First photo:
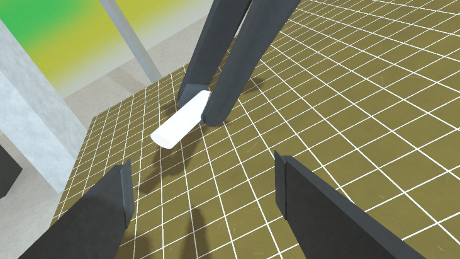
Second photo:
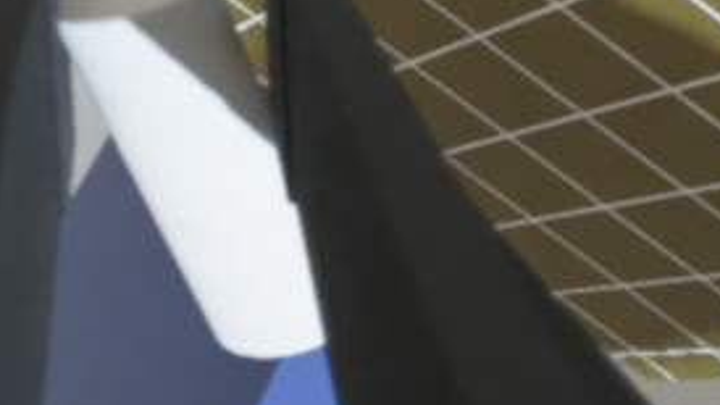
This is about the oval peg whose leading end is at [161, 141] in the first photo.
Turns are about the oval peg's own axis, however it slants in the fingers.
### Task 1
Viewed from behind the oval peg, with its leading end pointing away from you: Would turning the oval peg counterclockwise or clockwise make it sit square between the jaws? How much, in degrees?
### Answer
4 deg counterclockwise

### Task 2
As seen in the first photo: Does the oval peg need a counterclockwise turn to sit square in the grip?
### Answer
no

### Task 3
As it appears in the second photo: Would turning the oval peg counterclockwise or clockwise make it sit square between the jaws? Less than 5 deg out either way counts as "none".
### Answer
none

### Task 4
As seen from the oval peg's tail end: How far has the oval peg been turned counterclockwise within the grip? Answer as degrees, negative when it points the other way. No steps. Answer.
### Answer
-4
